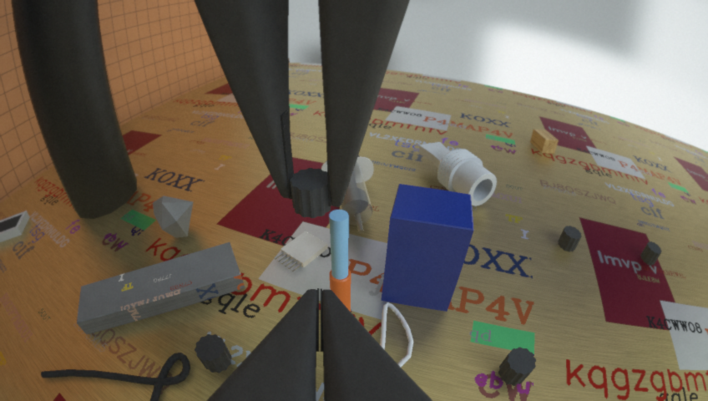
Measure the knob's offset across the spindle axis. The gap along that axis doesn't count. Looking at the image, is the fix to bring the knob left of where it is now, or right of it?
The fix is to bring it right.
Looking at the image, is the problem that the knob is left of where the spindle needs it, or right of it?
It's left of it.
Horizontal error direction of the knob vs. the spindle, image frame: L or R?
L
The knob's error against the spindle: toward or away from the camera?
Away
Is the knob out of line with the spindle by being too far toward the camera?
No
